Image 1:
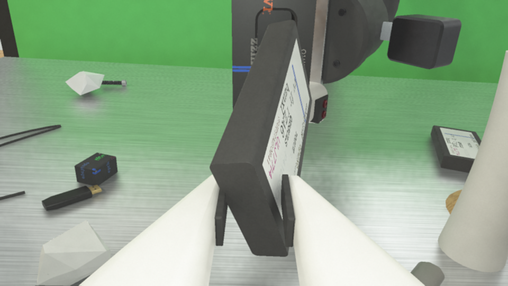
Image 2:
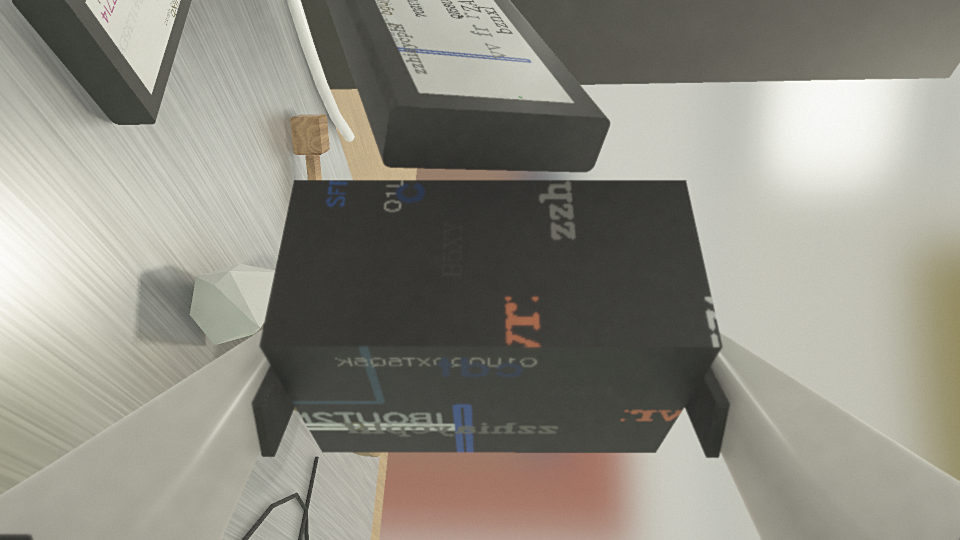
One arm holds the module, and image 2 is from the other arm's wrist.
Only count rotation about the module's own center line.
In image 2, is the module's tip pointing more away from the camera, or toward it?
Toward

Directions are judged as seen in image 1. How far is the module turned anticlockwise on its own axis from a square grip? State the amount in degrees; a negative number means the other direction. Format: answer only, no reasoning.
17

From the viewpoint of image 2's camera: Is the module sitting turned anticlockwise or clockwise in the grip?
Clockwise
